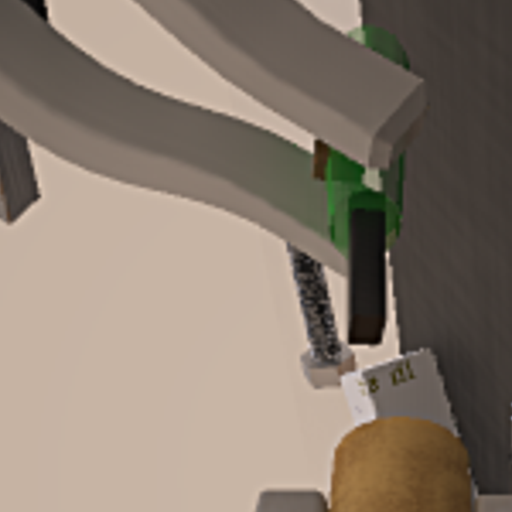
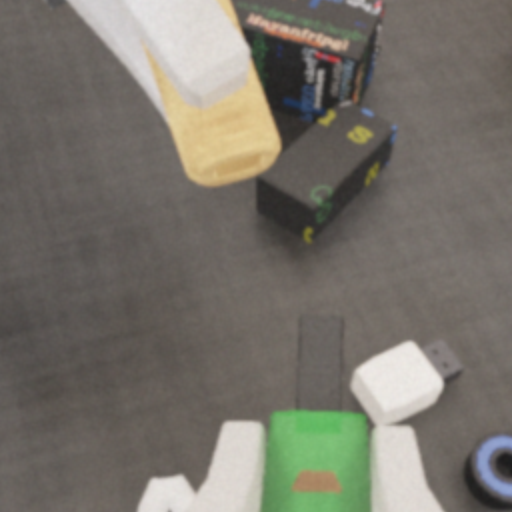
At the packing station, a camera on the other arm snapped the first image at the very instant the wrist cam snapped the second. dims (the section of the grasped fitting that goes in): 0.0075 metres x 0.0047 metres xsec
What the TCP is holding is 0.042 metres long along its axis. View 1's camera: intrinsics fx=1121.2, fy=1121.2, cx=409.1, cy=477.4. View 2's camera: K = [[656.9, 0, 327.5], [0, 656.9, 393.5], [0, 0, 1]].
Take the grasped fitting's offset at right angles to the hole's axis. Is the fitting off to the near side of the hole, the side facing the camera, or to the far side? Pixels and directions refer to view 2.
near
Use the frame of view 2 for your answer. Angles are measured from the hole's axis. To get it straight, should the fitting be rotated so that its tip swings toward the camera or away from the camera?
Toward the camera
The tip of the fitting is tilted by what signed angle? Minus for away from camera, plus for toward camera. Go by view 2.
-6°
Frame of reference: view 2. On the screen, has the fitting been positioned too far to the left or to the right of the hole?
It has been positioned too far to the right.
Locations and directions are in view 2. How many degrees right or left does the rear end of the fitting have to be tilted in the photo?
21° right.
